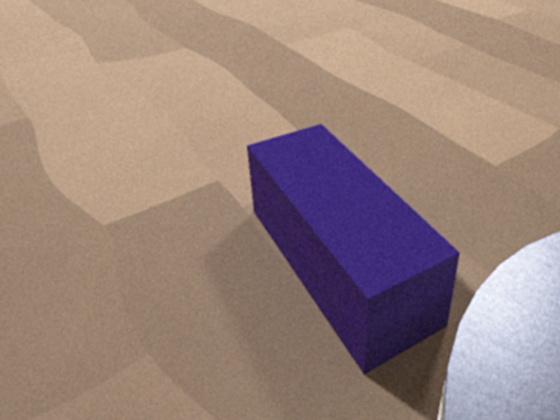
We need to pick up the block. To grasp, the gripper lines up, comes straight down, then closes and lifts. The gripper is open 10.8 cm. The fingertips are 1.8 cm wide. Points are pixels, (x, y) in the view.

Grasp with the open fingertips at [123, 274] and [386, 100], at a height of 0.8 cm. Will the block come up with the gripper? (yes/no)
no
